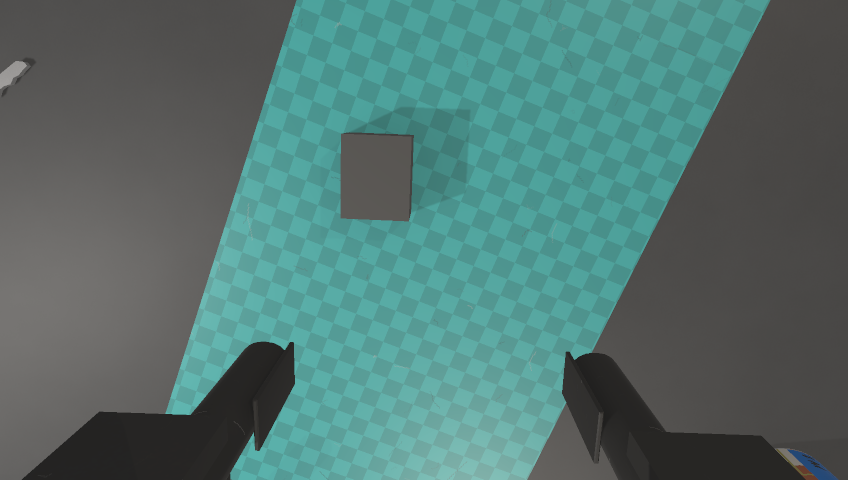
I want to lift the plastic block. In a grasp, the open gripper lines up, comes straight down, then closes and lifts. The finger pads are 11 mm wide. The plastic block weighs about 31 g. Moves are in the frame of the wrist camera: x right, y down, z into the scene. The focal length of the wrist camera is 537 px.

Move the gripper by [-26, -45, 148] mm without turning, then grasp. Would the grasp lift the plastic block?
Yes.

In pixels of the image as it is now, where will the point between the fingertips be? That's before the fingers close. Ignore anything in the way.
[376, 212]

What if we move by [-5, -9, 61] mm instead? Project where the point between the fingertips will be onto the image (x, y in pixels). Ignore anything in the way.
[413, 301]

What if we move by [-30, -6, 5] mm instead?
[306, 339]

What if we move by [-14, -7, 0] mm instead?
[371, 339]
